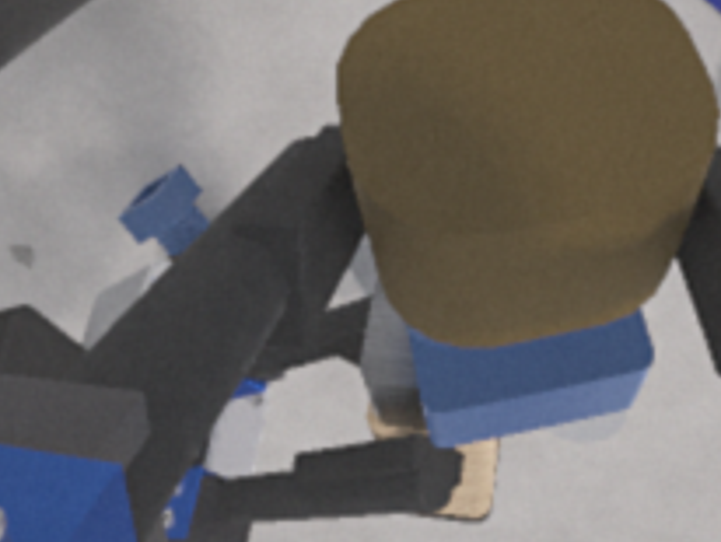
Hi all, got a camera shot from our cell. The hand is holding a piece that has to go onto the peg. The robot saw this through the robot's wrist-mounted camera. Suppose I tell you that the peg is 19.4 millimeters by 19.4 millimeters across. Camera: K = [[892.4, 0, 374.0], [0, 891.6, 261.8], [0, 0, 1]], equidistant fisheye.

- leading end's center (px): (513, 334)
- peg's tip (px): (429, 329)
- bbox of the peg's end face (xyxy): [356, 268, 498, 394]
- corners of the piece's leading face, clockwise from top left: (396, 264), (585, 227), (638, 407), (432, 451)
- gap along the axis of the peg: 2.5 mm
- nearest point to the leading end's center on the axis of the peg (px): (428, 321)
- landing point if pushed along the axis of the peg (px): (513, 341)
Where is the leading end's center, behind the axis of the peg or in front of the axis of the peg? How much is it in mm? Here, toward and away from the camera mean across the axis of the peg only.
2.6 mm in front
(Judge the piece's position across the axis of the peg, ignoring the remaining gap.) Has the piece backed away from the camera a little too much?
No
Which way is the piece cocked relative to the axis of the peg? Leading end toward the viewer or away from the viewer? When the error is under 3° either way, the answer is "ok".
ok
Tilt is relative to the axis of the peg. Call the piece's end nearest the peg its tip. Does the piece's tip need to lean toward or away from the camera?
It needs to lean toward the camera.
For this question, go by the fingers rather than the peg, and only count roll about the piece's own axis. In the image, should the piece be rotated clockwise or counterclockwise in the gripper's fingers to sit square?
clockwise
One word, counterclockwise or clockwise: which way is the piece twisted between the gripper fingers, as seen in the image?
counterclockwise
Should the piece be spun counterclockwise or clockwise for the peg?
Clockwise
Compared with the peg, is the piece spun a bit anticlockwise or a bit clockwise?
anticlockwise
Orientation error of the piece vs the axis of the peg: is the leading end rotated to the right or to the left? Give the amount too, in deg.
0°
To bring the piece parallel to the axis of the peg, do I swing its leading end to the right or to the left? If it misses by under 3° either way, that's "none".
none
